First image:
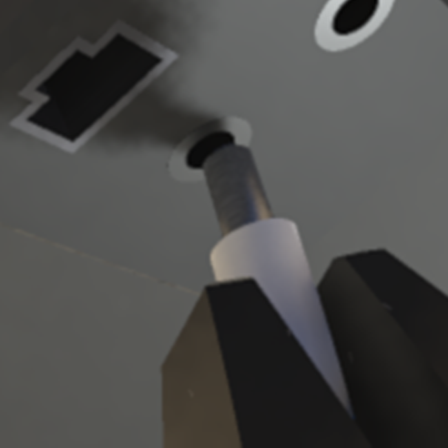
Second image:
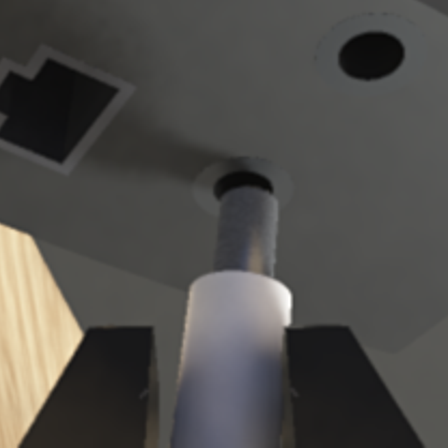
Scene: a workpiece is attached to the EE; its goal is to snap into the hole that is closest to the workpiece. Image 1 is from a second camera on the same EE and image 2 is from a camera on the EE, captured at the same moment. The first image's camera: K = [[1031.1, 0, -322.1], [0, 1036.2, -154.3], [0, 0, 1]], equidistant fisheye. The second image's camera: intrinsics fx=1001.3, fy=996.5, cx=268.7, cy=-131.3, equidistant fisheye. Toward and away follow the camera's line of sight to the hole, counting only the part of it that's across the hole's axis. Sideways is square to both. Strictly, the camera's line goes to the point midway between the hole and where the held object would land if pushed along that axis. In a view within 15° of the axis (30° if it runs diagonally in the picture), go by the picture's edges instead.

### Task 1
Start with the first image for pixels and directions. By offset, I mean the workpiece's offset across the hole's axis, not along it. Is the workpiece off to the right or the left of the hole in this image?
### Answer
The right
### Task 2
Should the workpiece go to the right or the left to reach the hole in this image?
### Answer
The left
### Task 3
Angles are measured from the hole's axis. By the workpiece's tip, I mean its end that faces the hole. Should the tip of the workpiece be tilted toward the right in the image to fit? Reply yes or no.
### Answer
no
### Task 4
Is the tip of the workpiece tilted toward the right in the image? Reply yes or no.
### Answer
yes
